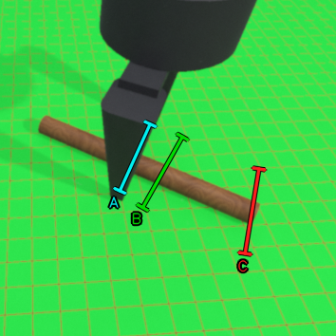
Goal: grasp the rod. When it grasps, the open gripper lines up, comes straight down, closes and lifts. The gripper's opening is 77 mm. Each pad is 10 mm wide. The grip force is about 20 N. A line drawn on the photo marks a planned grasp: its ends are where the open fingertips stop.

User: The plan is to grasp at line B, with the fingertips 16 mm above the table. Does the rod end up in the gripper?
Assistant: No.
